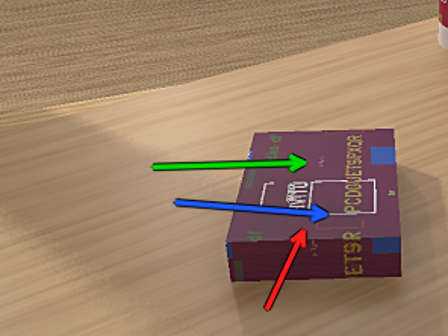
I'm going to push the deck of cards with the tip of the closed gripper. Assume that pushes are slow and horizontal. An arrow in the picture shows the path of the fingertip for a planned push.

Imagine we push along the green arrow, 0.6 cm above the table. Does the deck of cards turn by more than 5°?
Yes.
